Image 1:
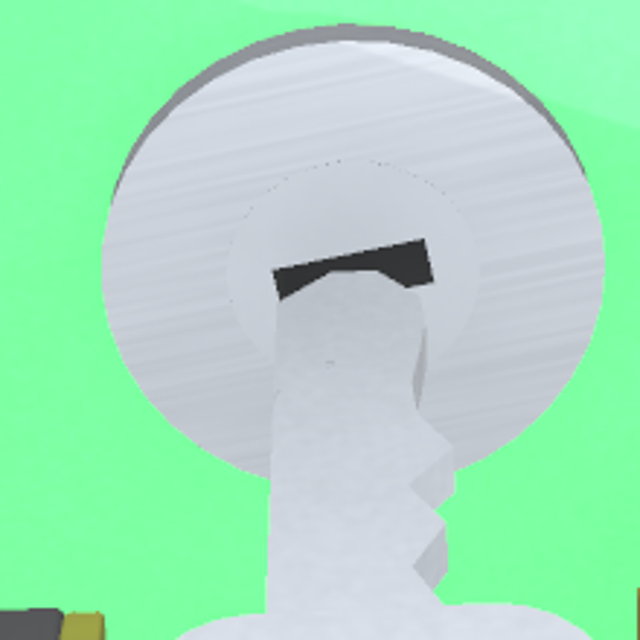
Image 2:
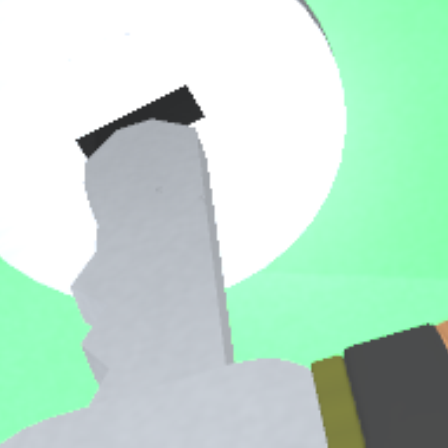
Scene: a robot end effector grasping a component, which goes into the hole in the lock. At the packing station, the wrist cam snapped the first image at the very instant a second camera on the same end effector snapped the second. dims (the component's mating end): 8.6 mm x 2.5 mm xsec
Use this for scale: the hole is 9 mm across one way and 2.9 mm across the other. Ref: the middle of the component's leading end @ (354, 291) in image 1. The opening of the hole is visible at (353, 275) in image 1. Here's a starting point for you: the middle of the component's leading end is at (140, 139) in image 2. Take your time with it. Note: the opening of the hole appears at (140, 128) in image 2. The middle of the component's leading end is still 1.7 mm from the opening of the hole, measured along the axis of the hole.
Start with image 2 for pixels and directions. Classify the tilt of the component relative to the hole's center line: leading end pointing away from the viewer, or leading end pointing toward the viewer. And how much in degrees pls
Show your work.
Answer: If it were straight, the component would be seen about 29° from end-on
It's seen about 29° from end-on
Its rear end leans 29 - 29 = 0°
=> 0°
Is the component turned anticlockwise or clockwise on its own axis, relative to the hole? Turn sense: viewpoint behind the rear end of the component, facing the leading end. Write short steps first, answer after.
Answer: Across its leading end, its midline runs from (122, 145) to (157, 134)
Matched to the hole, that would run from (124, 147) to (156, 131)
So it's rolled about 10° clockwise
=> clockwise
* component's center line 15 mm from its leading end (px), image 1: (362, 454)
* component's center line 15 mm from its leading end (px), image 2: (146, 268)
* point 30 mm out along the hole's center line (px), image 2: (153, 428)
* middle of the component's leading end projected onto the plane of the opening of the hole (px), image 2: (139, 128)
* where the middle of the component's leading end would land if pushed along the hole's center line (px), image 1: (353, 276)
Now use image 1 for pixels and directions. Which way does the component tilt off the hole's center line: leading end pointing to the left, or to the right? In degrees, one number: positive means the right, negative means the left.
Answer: 0
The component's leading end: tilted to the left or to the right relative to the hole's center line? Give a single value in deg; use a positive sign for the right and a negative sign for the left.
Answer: 0
